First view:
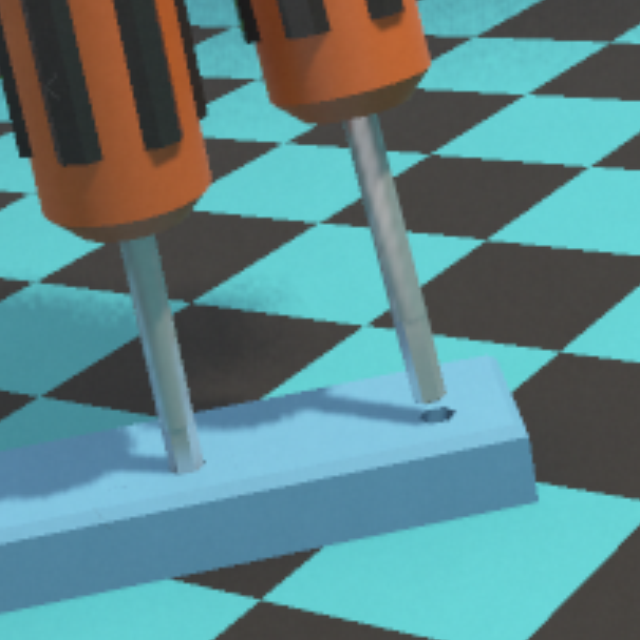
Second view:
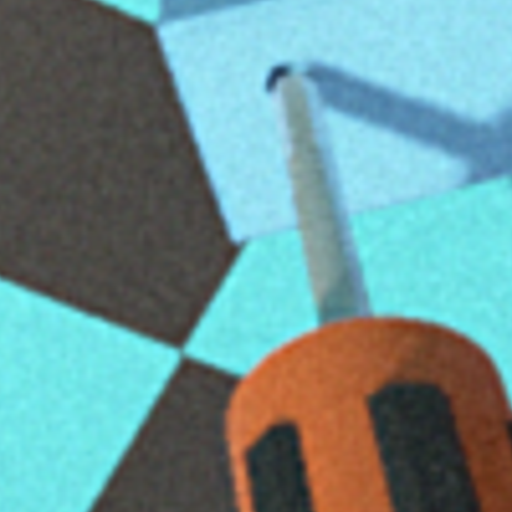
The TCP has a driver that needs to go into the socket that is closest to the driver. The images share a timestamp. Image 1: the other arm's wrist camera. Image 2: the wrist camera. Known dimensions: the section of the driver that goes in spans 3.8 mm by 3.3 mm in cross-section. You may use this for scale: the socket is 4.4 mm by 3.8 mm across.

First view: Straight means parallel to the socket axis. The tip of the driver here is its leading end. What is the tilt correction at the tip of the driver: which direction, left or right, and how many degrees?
Left, 4°

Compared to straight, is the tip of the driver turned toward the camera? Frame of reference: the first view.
Yes

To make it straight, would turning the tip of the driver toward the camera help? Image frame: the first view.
No
